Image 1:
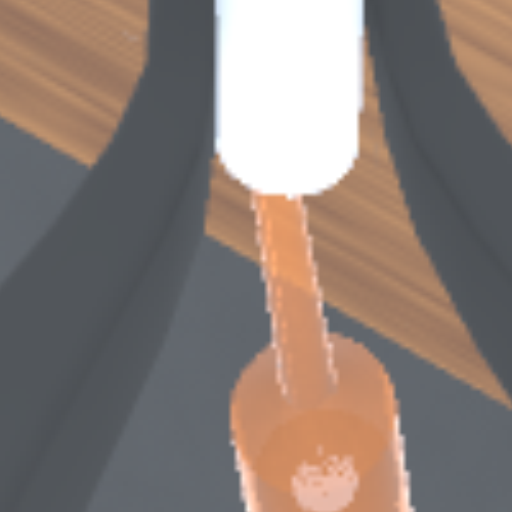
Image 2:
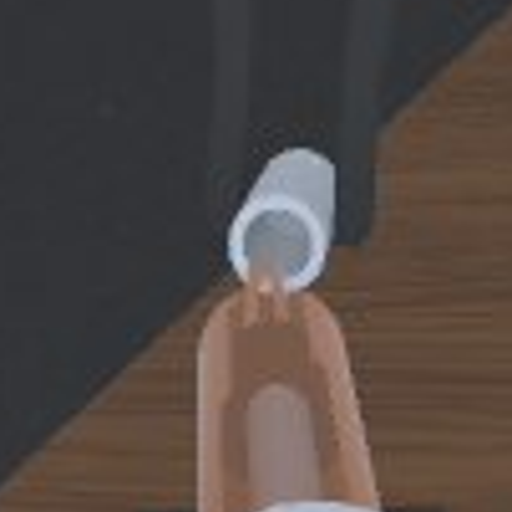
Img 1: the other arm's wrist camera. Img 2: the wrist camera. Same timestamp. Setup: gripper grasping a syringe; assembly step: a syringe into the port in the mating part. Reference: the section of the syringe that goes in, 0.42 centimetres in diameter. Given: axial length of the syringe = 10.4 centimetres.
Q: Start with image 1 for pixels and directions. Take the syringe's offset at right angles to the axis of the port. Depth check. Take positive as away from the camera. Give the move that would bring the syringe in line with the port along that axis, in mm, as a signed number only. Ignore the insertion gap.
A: -1.7

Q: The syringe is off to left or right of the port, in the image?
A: Left

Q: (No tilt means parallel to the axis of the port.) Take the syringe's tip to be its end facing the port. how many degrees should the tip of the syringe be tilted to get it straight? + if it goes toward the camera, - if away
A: -3.3°

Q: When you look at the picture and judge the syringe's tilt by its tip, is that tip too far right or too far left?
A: The tip is too far left.

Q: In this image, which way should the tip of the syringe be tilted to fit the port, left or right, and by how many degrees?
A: Right, 7.5 degrees
